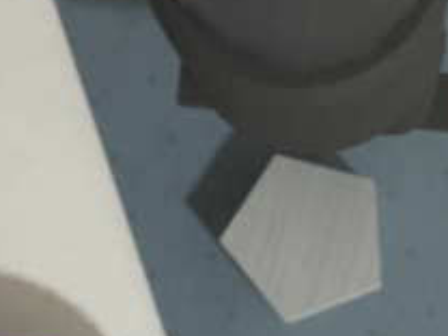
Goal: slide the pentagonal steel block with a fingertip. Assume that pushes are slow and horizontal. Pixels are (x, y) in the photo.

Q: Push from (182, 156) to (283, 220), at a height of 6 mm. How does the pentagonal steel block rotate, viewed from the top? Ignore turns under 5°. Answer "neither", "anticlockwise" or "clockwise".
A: neither
